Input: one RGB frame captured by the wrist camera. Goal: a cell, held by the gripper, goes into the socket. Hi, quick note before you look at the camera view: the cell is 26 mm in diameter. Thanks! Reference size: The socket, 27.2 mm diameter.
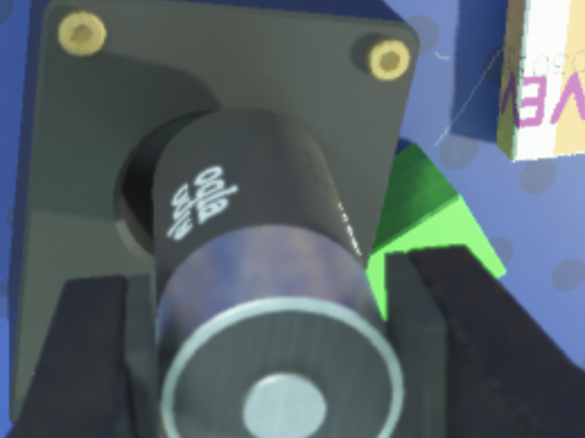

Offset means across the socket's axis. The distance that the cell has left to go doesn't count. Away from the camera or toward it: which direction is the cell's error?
Toward the camera.
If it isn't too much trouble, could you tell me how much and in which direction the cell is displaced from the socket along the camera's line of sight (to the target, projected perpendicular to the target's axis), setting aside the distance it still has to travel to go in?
3.9 mm toward the camera
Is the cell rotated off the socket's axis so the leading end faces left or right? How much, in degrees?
6 degrees right
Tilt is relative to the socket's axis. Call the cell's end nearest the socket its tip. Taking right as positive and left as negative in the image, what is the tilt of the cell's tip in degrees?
6°
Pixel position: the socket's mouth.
(208, 198)
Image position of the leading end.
(240, 187)
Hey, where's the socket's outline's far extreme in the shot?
(236, 266)
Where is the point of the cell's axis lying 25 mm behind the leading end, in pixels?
(258, 277)
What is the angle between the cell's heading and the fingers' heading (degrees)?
7
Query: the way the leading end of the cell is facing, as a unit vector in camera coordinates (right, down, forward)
[-0.06, -0.43, 0.90]
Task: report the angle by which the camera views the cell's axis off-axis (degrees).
28
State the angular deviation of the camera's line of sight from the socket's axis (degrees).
29
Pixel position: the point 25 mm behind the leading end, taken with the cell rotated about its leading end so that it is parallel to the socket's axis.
(279, 275)
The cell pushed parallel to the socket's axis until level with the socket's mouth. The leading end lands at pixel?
(231, 165)
